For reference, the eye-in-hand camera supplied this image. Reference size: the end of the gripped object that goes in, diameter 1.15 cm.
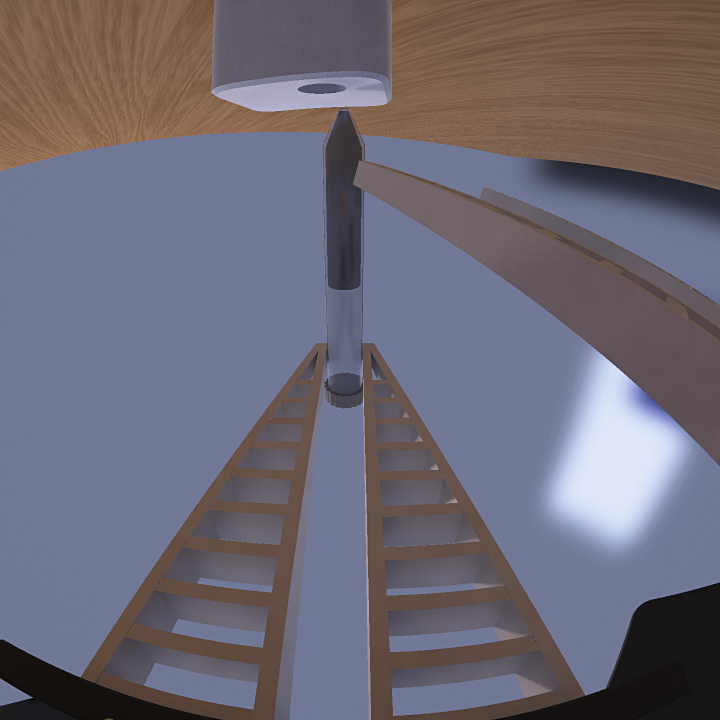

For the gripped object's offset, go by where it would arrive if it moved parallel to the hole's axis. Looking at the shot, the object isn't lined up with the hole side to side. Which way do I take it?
Left
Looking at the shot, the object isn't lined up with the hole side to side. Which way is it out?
Right
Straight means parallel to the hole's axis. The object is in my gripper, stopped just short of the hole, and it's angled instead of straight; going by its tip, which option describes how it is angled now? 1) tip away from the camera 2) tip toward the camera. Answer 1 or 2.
2
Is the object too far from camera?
Yes
